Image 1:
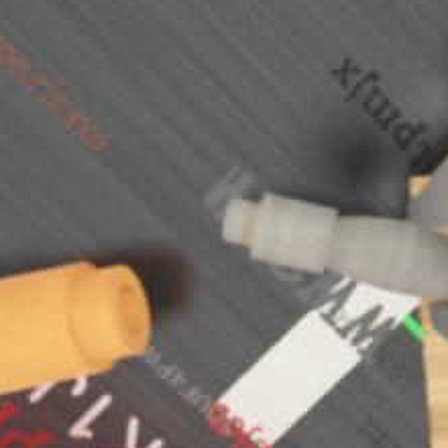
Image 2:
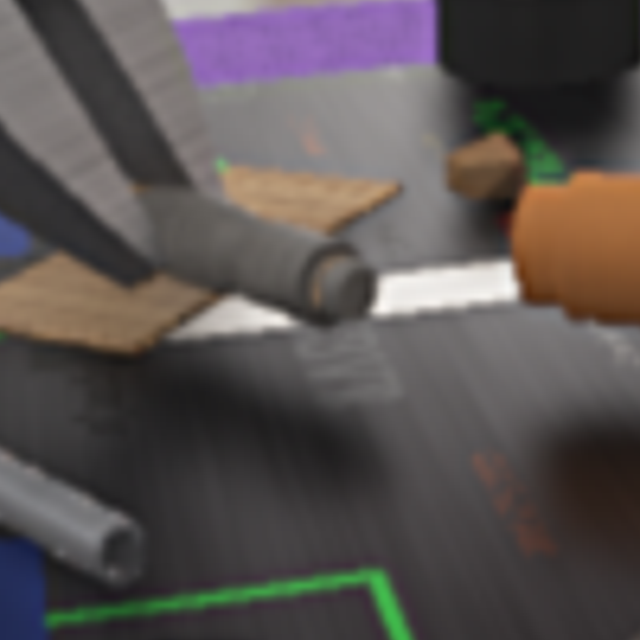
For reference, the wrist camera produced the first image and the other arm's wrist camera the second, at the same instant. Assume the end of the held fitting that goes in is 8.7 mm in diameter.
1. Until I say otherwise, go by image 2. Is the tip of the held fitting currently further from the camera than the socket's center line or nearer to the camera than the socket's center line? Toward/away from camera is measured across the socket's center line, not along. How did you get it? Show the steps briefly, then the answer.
Image 2: leading end at (359, 294), socket at (531, 245)
Image 1: leading end at (229, 219), socket at (130, 309)
Let g be the gap along the axis, d the offset away from image 2's camera, and s the offset downward in image 2
s ≈ 8.7 mm
In image 2 it looks 23.8 mm out along the axis: 0.95 g - 0.31 d = 23.8
In image 1 it looks -13.4 mm across the axis (down is positive): 0.87 d - 0.49 s = -13.4
Solving: g = 21.6 mm, d = -10.5 mm
=> Nearer
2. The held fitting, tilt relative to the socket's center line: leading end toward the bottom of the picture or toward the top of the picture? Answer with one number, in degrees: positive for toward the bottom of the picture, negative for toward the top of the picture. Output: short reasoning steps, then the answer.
Leading end at (359, 294)
30 mm back along its center line: (226, 249)
If it were straight, that would be at (172, 278)
The difference has a component of 33.2 px toward the top of the picture
At about 6.72 px/mm, that's 33.2 / 6.72 = 4.9 mm
Its tail end leans asin(4.9 / 30) = 9° that way, so its leading end points toward the bottom of the picture
=> 9
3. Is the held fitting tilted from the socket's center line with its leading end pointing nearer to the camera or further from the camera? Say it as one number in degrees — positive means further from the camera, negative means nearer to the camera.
-23
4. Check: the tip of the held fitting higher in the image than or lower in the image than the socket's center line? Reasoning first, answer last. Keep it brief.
Leading end at (359, 294), socket at (531, 245)
Gap along the axis ≈ 21.6 mm
Pushed straight in, it lands at (503, 305)
Its miss has a component of 61.9 px toward the bottom of the picture
Scale that way ≈ 7.13 px/mm
Offset = 61.9 / 7.13 = 8.7 mm
=> Lower
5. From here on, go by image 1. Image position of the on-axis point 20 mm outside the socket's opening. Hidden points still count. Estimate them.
(233, 287)
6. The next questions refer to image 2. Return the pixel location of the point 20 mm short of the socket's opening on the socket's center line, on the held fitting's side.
(401, 236)
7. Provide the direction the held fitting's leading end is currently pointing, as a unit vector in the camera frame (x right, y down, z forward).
[0.79, 0.15, -0.60]
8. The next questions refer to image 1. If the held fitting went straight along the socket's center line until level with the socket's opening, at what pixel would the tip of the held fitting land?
(120, 241)
